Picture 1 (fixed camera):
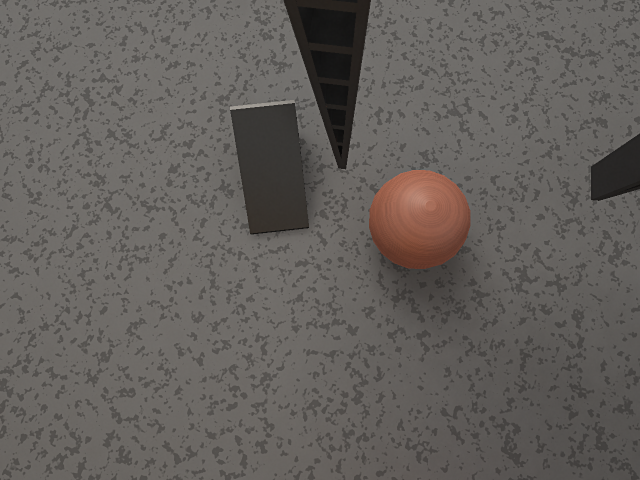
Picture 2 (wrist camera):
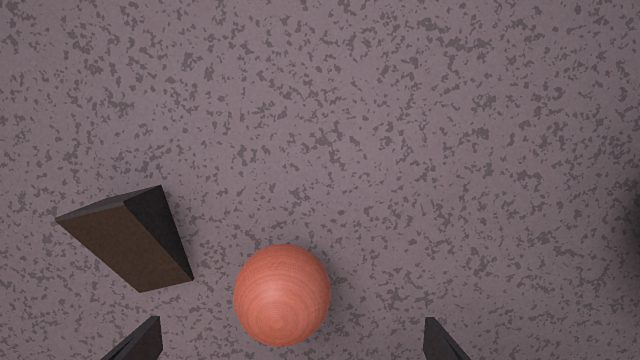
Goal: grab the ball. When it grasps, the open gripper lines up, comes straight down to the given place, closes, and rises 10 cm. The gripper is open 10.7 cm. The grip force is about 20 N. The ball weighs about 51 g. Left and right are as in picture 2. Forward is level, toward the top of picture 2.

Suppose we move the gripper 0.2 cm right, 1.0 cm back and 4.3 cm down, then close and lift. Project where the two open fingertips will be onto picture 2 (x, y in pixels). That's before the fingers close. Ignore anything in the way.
[206, 295] and [401, 296]

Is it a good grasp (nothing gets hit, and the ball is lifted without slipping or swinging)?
Yes.

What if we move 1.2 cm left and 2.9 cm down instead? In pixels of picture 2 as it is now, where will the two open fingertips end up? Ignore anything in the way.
[166, 293] and [381, 294]

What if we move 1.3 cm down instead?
[175, 313] and [414, 314]
